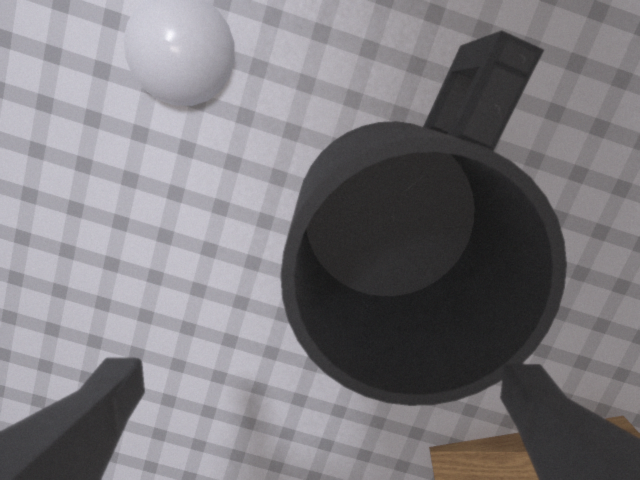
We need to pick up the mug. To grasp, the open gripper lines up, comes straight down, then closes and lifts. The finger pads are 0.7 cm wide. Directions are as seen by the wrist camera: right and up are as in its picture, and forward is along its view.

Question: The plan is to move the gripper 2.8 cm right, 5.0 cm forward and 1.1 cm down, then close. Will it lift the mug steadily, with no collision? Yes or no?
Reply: No

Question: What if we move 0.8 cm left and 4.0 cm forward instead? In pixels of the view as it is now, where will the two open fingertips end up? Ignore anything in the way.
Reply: (163, 341) and (427, 345)
